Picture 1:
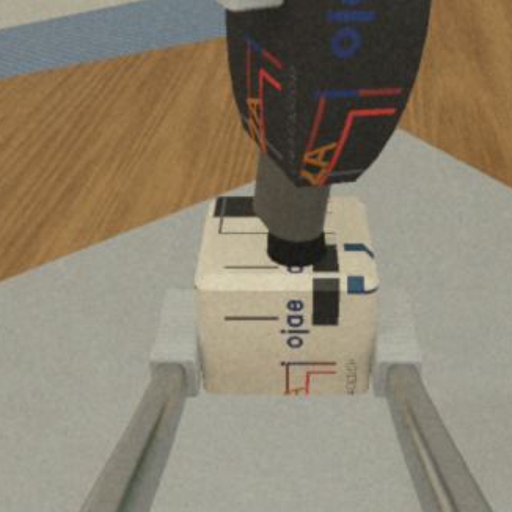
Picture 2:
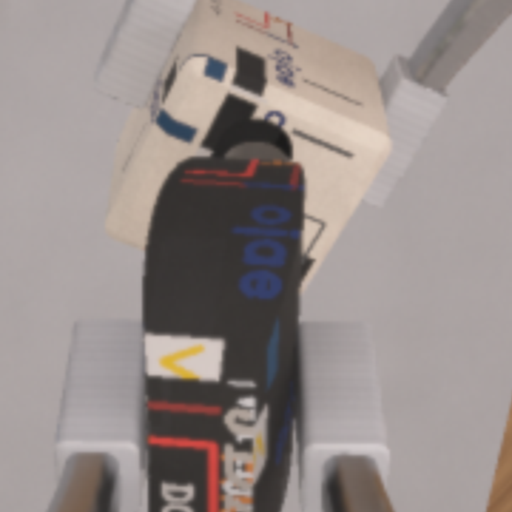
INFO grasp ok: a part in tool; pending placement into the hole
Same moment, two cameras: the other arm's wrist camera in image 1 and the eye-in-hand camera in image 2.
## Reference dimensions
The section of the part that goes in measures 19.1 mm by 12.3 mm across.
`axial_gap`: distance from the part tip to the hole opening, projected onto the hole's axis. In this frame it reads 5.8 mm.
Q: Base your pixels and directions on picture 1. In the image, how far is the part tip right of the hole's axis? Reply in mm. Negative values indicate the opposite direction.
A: -2.0
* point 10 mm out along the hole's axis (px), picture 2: [246, 199]
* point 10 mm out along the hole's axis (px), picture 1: [296, 202]
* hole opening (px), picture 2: [245, 168]
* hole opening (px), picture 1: [296, 243]

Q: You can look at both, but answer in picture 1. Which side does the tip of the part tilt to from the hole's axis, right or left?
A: left

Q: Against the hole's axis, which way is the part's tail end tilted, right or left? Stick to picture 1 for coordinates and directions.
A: right
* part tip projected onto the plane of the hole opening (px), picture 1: [287, 242]

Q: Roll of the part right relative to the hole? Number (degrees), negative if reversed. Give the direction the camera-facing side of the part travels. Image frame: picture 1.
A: 25

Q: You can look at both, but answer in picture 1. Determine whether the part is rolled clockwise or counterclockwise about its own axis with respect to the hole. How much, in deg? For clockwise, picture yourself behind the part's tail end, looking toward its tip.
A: 25° counterclockwise
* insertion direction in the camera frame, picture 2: [0.01, -0.58, 0.82]
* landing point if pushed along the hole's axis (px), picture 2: [256, 173]
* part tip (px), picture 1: [287, 219]
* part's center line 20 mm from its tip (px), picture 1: [299, 132]
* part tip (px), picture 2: [256, 191]

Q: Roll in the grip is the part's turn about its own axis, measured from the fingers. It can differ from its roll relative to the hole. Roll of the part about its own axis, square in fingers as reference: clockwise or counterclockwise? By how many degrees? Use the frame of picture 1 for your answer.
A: 0°
